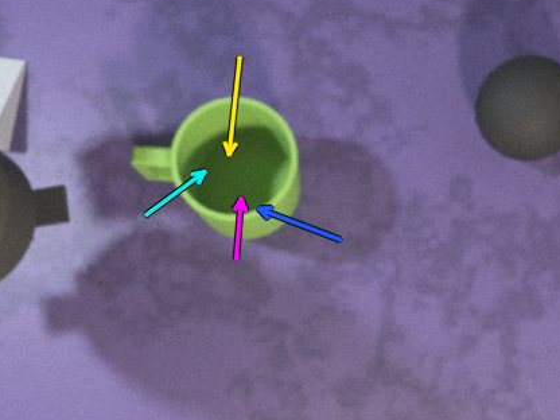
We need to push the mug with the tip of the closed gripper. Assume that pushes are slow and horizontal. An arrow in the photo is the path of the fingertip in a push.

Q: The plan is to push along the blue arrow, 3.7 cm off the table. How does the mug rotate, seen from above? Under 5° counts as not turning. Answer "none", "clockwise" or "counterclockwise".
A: clockwise

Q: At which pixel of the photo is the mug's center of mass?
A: [232, 173]
